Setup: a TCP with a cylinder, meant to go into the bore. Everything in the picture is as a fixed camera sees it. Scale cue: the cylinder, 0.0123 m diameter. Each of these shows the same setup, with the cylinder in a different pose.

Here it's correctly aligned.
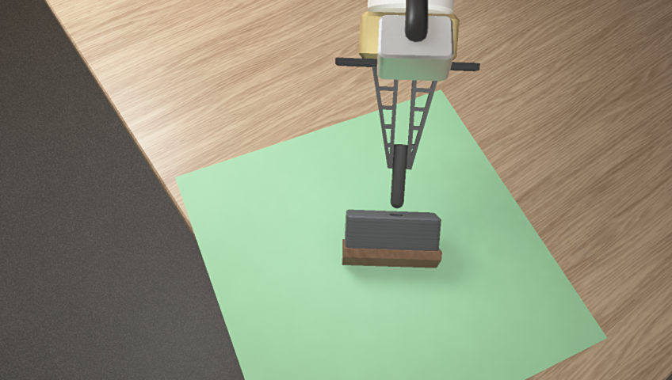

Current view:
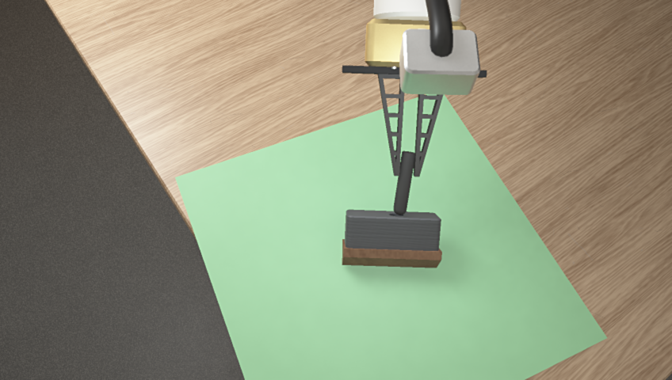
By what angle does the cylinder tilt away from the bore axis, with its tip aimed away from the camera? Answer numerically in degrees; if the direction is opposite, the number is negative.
1

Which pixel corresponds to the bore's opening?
[396, 214]

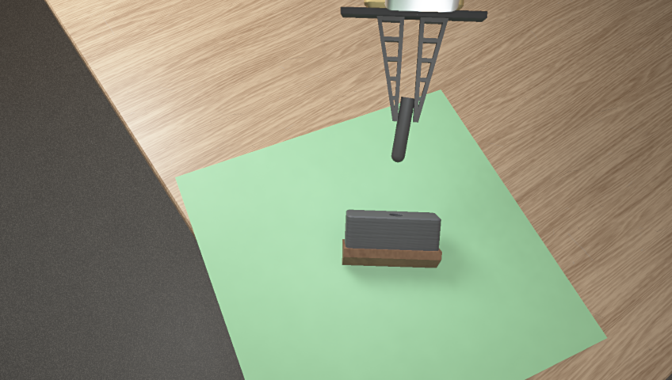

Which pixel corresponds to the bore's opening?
[396, 214]
